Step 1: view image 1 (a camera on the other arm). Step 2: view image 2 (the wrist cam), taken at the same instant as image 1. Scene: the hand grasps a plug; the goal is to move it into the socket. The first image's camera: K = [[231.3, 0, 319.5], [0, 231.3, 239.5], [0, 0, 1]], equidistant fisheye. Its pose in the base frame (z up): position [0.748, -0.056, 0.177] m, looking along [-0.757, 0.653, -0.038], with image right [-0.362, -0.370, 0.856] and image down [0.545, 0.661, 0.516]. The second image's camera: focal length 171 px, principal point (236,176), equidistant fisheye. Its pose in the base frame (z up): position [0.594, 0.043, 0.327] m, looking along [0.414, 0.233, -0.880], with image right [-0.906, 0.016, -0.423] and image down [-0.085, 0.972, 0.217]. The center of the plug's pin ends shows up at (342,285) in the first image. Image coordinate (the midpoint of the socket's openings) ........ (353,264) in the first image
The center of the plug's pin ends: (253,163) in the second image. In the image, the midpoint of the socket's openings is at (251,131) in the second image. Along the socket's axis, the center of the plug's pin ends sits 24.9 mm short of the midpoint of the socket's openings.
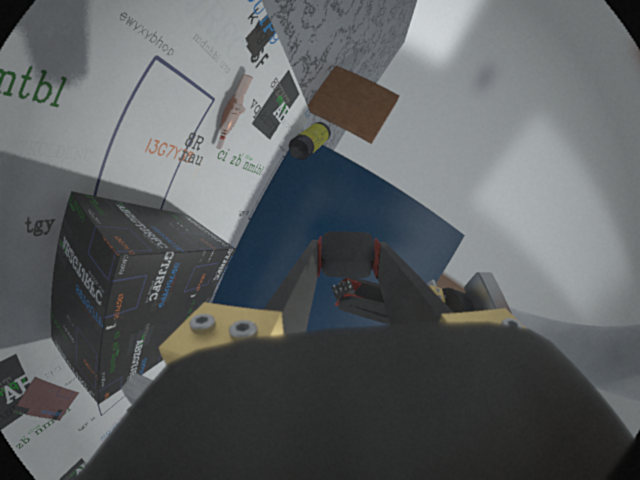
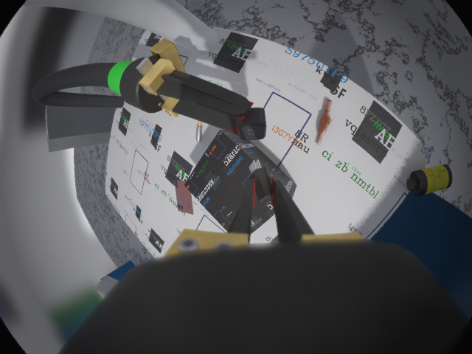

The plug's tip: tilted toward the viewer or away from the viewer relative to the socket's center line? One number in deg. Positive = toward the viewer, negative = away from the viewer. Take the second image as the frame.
-6

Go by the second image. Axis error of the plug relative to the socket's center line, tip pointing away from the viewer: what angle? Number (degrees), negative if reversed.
+6

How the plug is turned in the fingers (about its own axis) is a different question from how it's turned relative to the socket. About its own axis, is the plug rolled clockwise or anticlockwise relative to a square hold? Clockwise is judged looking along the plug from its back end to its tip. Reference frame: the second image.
Clockwise

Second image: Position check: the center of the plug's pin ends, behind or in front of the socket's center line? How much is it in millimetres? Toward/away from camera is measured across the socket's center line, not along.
Behind, 6.1 mm

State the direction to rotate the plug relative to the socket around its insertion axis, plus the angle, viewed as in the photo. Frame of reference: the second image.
counterclockwise, 21°

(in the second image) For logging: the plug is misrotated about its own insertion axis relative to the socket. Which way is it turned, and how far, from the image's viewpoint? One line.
clockwise 21 degrees

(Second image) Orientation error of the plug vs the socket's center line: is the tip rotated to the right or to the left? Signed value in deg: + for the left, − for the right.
+17

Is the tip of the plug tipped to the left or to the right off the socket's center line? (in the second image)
Left

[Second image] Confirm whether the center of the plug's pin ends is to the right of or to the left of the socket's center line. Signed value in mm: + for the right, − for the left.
+0.3
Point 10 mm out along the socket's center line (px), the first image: (352,273)
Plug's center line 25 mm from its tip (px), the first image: (344,293)
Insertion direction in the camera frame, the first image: [-0.04, -0.69, -0.73]
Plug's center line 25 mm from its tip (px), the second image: (264,192)
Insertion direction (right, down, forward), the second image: [-0.03, -0.98, 0.18]
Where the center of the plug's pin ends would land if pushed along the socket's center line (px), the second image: (251,134)
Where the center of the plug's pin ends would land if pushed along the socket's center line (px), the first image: (343,263)
